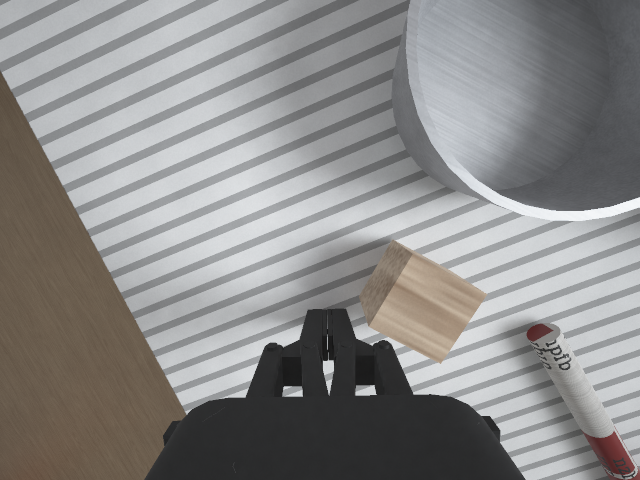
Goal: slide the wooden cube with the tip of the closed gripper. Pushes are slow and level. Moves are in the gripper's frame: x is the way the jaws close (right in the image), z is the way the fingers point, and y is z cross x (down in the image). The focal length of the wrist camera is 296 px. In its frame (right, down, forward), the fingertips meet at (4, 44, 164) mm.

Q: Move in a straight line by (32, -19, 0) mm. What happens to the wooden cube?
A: It slides, and turns clockwise by about 30° (seen from above).

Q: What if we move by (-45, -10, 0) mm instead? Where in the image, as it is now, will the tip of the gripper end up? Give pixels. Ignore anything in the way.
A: (245, 304)

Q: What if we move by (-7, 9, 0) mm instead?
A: (314, 336)
